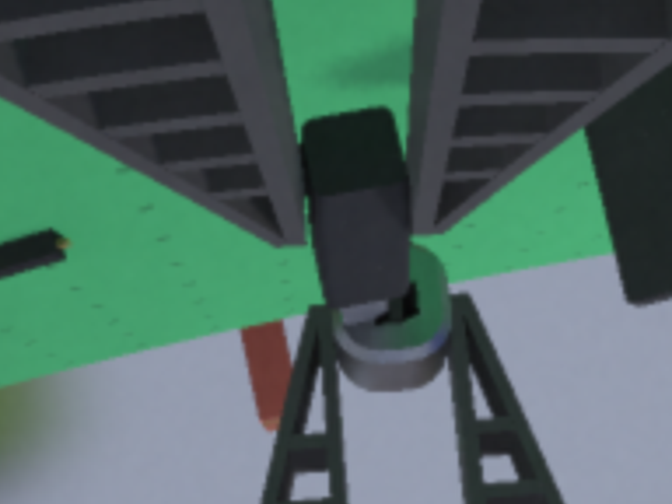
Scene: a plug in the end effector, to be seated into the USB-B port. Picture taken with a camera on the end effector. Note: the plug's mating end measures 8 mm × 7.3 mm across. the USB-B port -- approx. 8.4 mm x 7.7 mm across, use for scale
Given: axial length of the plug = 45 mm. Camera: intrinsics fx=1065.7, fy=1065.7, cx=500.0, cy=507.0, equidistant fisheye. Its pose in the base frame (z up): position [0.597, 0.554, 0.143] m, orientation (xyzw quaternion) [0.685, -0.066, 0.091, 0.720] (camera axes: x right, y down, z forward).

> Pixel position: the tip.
(361, 299)

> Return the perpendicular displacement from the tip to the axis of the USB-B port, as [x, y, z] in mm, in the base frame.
[5.6, -0.7, -0.4]

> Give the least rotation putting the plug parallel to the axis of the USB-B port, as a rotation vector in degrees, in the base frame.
[2, 0, 1]

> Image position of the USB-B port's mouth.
(395, 300)

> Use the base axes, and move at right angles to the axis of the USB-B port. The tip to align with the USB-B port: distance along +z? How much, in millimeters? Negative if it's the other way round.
-0.4

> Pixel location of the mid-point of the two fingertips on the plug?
(356, 200)

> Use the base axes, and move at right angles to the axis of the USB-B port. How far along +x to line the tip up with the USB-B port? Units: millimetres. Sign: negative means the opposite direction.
+5.6

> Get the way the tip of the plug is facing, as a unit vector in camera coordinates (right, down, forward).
[-0.10, 0.24, 0.97]

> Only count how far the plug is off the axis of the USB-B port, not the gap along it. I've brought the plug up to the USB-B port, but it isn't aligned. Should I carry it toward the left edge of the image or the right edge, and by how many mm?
The right edge, 5.5 mm

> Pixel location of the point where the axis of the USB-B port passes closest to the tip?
(395, 289)

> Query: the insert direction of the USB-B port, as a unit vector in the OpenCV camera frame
[-0.09, 0.21, 0.97]

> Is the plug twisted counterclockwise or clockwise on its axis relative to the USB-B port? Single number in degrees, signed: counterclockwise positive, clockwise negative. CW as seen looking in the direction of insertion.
+8

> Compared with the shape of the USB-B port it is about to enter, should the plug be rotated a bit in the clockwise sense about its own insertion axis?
Yes

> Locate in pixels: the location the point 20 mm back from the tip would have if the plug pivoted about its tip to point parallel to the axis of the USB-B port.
(357, 245)

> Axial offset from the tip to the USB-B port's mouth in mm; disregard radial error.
4.4 mm

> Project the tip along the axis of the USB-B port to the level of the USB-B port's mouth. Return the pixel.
(362, 310)

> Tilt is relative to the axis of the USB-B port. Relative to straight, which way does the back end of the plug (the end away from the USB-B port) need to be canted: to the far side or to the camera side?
Camera side

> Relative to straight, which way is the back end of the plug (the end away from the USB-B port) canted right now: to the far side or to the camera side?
Far side

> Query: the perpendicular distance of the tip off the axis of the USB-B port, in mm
5.7

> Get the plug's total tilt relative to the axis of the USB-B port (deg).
2
